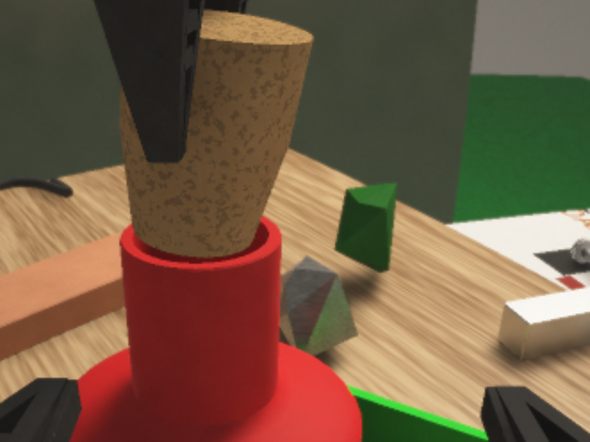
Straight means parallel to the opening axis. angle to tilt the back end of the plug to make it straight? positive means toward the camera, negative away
-2°
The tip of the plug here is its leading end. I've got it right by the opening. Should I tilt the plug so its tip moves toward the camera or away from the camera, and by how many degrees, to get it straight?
Tip toward the camera, 2°
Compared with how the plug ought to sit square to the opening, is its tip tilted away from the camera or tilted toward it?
Away from the camera
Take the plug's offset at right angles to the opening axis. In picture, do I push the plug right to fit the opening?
Yes
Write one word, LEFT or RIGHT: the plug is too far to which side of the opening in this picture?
LEFT
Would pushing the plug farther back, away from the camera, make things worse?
No
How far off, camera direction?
23.0 mm too close to the camera.
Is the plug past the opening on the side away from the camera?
No
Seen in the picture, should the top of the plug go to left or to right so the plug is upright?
left
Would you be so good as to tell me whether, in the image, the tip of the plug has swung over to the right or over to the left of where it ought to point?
It has swung 8° over to the left.
